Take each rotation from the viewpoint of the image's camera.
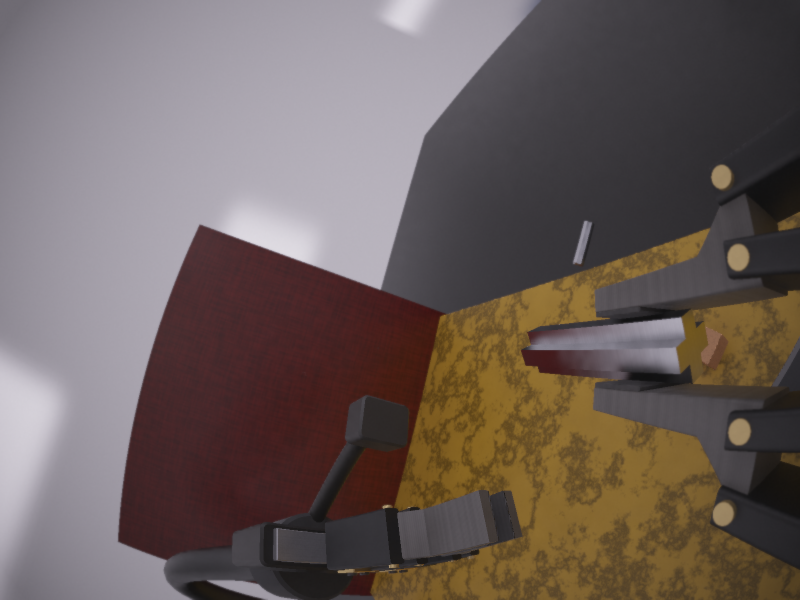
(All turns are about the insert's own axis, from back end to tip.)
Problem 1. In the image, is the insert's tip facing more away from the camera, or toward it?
Away
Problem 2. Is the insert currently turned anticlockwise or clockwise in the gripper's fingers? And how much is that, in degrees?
22.3° anticlockwise
